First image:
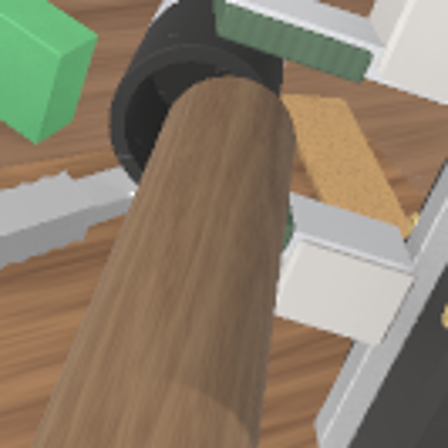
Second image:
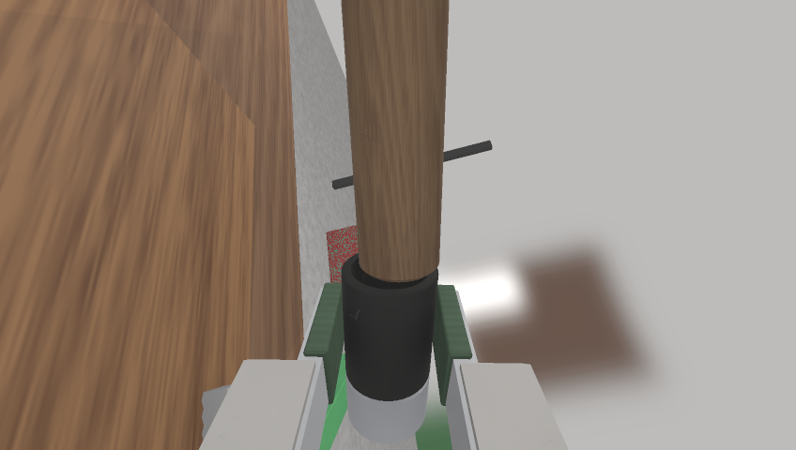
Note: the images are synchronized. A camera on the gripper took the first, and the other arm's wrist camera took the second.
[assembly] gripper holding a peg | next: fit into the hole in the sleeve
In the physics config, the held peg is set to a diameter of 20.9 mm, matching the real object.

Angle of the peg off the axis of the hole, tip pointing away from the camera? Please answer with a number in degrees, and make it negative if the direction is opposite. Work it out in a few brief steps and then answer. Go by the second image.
Tip at [399, 264]
50 mm back along its center line: [395, 46]
If it were straight, that would be at [406, 45]
The difference has a component of 0.6 px away from the camera
At about 0.84 px/mm, that's 0.6 / 0.84 = 0.7 mm
Its tail end leans asin(0.7 / 50) = 1° that way, so its tip points towards the camera
Answer: -1

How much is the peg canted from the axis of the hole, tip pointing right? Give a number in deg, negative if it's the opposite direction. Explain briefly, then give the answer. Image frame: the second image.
Tip at [399, 264]
50 mm back along its center line: [395, 46]
If it were straight, that would be at [406, 45]
The difference has a component of 10.9 px left
At about 4.93 px/mm, that's 10.9 / 4.93 = 2.2 mm
Its tail end leans asin(2.2 / 50) = 3° that way, so its tip points right
Answer: 3

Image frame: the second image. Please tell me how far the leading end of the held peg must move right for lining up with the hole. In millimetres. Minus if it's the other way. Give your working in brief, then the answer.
Tip at [399, 264], hole at [390, 267]
Gap along the axis ≈ 4.3 mm
Pushed straight in, it lands at [398, 278]
Its miss has a component of 9.0 px right
Scale that way ≈ 3.61 px/mm
Offset = 9.0 / 3.61 = 2.5 mm
Answer: -2.5

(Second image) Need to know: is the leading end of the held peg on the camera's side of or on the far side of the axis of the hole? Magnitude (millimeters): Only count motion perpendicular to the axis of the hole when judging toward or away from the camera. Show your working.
The second image: tip at [399, 264], hole at [390, 267]
The first image: tip at [229, 137], hole at [192, 128]
Let g be the gap along the axis, d the offset away from the second image's camera, and s the offset to the right in the second image
s ≈ 2.5 mm
In the second image it looks 0.9 mm out along the axis: 0.87 g + 0.49 d - 0.01 s = 0.9
In the first image it looks 6.1 mm across the axis (right is positive): -1.0 d + 0.09 s = 6.1
Solving: g = 4.4 mm, d = -5.9 mm
Answer: Camera's side, 5.9 mm
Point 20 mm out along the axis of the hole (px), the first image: [178, 173]
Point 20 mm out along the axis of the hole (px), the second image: [391, 200]
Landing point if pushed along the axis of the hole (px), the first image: [231, 128]
